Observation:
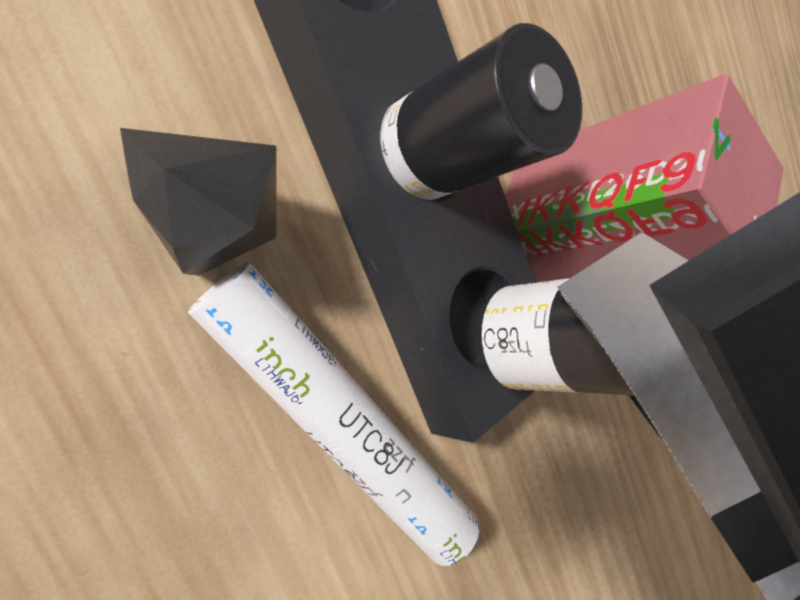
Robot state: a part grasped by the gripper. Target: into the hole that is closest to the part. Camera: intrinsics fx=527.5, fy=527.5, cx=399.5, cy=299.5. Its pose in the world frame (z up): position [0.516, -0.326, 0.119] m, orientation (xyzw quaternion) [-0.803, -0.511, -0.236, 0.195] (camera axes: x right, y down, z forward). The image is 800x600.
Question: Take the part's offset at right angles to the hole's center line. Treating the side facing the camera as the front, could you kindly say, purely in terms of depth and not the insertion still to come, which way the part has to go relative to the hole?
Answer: Toward the back
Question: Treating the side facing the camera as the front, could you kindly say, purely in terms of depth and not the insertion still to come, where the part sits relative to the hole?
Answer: In front of it
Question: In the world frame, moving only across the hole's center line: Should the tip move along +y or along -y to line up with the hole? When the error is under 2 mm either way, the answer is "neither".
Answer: +y
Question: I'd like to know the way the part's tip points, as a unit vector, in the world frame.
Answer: [-0.03, -0.09, -1.00]
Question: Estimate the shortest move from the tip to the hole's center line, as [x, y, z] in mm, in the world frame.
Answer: [-4.5, 2.8, 0.0]
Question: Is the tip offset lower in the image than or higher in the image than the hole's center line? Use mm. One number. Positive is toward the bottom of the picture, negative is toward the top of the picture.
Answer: +5.2
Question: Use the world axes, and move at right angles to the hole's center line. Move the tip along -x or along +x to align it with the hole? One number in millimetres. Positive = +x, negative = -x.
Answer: -4.5
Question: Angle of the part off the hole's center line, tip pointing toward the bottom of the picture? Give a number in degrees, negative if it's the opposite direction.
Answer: +1
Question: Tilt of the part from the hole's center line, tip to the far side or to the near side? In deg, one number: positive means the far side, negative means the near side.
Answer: -6
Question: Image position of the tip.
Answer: (514, 337)
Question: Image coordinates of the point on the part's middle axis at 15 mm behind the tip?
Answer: (567, 335)
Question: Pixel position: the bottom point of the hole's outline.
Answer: (492, 367)
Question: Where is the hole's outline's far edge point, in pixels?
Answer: (523, 317)
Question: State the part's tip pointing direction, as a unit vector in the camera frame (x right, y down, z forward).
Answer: [-0.65, 0.08, 0.75]
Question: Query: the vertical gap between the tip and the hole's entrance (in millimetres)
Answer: 9.1 mm
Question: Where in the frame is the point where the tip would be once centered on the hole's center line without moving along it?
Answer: (515, 316)
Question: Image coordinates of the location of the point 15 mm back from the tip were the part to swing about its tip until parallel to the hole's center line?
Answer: (563, 336)
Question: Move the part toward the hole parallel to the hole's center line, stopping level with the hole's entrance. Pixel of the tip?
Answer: (488, 337)
